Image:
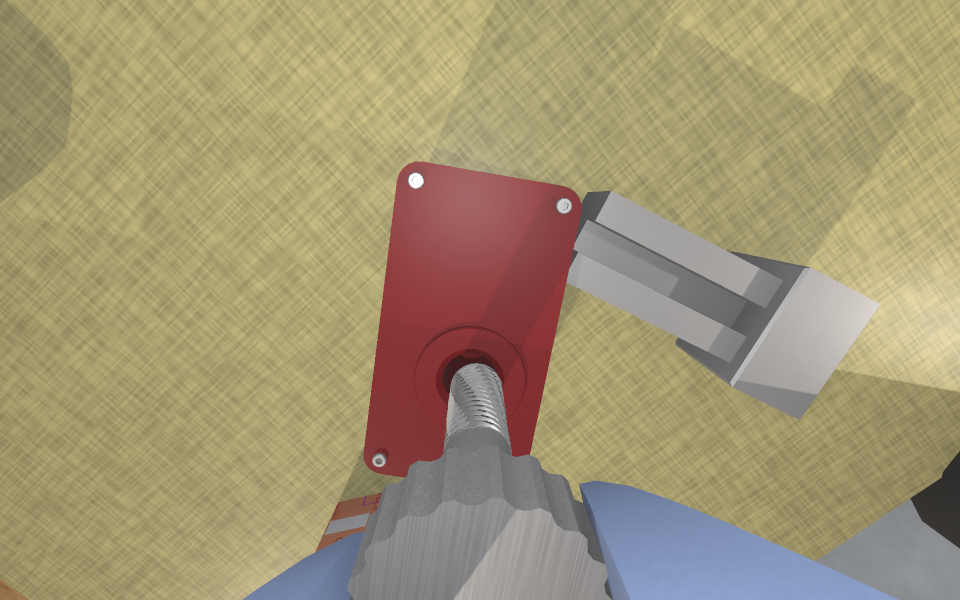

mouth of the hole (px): (470, 381)
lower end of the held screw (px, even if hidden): (476, 385)
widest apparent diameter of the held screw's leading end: 47 px
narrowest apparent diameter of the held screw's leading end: 43 px
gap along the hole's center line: 2 mm
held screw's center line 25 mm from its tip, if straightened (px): (475, 425)
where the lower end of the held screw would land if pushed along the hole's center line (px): (476, 383)

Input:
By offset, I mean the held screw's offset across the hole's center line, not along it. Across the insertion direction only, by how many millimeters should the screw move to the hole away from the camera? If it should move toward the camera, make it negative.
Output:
-1 mm

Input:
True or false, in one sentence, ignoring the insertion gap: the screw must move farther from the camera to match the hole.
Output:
False, it must not move farther from the camera.

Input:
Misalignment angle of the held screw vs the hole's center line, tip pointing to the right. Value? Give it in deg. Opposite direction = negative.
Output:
-1

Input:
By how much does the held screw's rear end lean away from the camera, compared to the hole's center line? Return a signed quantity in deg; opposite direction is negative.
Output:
1
